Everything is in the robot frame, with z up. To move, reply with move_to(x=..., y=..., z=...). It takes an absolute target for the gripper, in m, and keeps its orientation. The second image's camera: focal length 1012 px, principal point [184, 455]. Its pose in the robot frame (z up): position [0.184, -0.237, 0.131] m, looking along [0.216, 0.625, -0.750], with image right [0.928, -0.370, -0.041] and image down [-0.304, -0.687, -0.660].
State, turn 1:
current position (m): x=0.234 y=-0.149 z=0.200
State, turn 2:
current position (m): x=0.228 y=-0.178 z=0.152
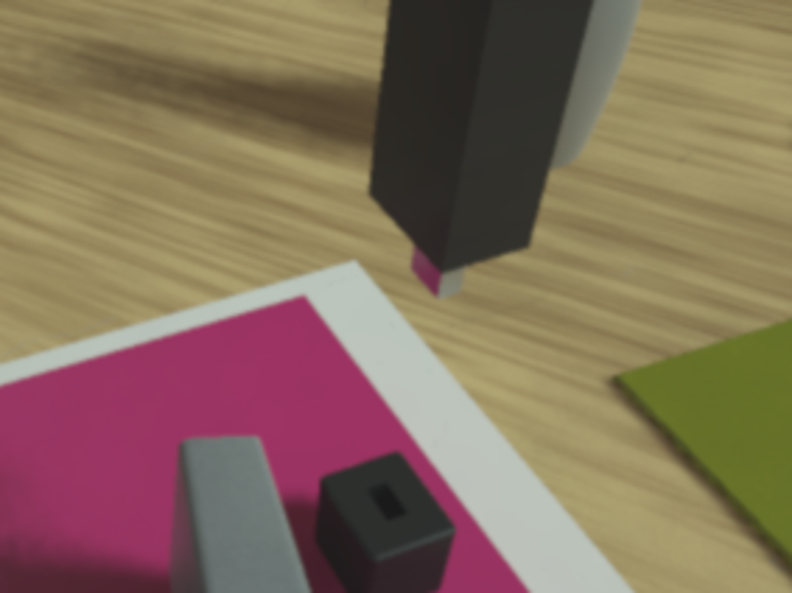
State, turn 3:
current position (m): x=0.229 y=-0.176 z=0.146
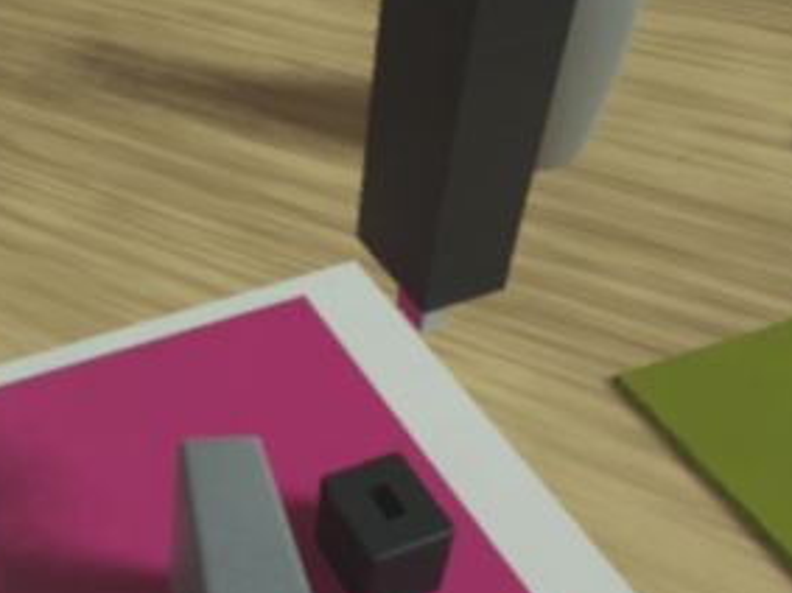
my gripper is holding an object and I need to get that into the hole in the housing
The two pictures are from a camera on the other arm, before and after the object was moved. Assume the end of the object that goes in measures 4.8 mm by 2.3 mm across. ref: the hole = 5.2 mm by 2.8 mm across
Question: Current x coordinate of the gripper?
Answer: 0.229 m
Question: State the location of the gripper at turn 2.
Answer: x=0.228 y=-0.178 z=0.152
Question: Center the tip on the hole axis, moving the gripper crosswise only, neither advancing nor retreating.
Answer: move_to(x=0.229, y=-0.176, z=0.146)
